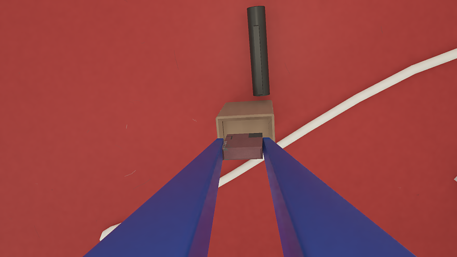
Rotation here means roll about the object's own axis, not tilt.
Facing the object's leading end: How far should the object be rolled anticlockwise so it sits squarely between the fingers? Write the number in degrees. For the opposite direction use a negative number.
+3

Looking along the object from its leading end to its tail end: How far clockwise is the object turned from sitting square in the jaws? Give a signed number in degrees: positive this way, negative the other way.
+3
